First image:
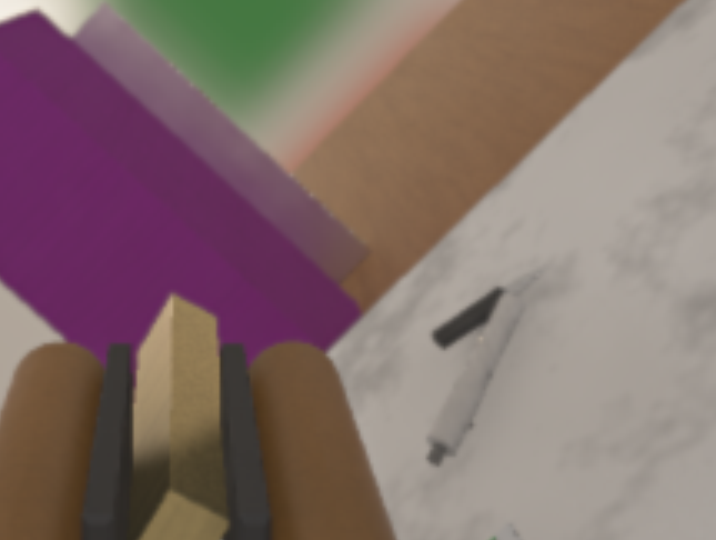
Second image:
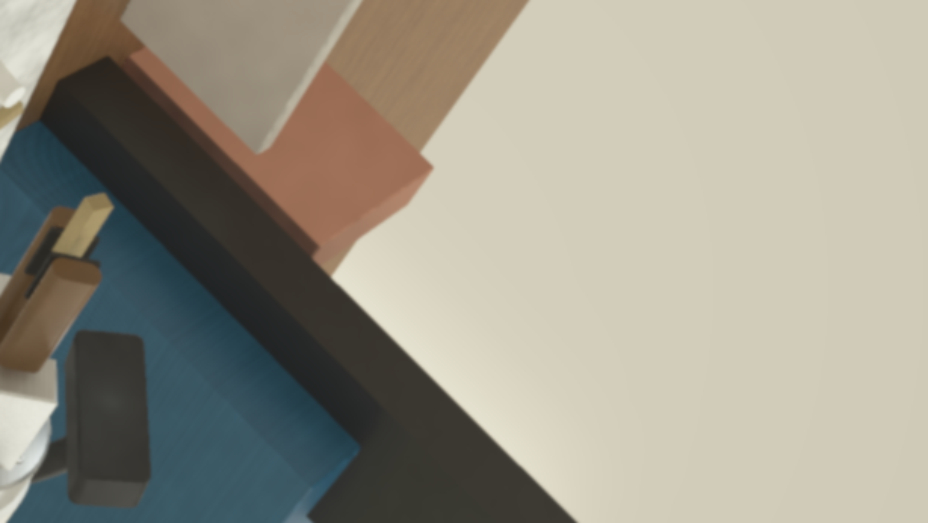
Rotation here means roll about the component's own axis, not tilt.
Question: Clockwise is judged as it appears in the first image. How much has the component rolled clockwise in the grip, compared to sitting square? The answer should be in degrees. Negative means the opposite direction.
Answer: 29
